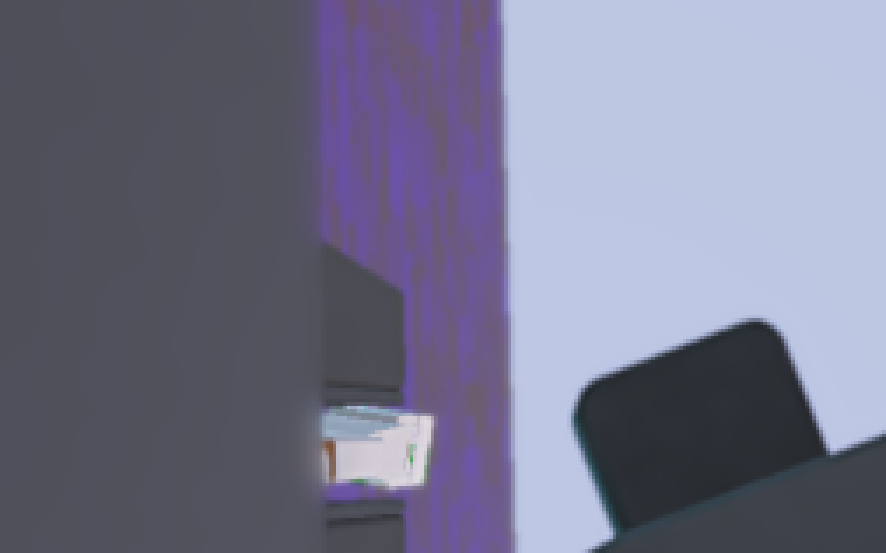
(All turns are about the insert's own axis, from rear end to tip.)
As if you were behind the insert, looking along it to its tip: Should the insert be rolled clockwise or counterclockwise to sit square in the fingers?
counterclockwise
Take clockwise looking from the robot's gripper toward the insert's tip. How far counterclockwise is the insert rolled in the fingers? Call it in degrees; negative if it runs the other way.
-9
